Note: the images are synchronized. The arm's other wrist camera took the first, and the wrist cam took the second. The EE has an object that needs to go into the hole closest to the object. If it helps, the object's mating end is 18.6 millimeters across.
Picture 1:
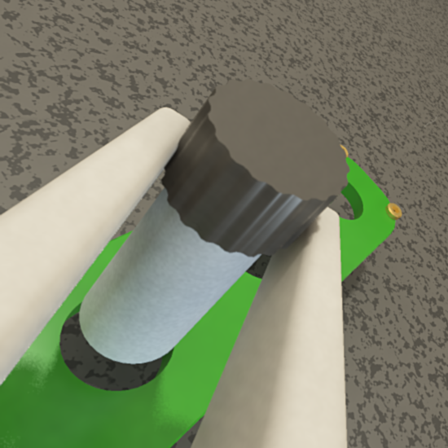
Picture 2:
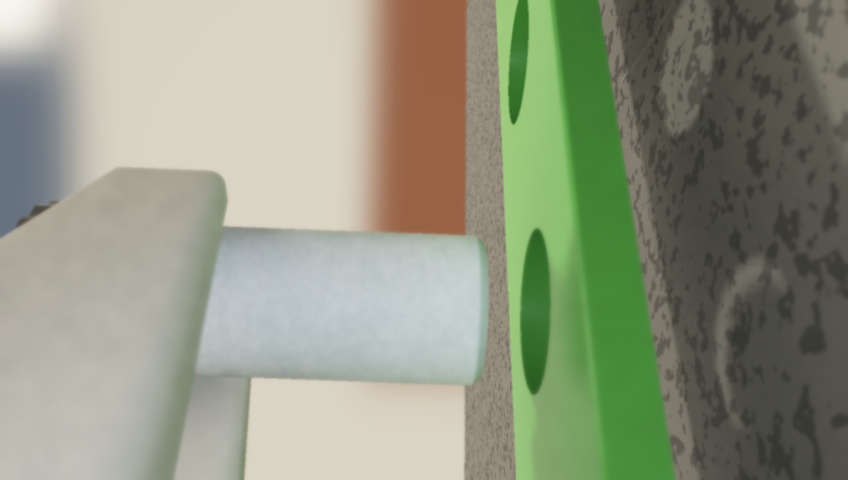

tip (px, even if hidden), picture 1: (133, 318)
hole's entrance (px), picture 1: (121, 337)
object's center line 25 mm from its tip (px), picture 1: (194, 245)
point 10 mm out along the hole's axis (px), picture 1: (142, 312)
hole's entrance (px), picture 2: (533, 310)
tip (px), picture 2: (480, 310)
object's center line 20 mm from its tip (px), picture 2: (321, 304)
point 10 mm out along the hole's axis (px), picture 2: (453, 307)
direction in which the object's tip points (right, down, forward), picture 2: [1.00, 0.04, 0.01]
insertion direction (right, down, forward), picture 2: [1.00, 0.04, 0.01]
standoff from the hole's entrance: 6.5 mm
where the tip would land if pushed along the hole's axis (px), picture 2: (532, 312)
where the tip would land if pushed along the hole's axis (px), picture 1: (119, 334)
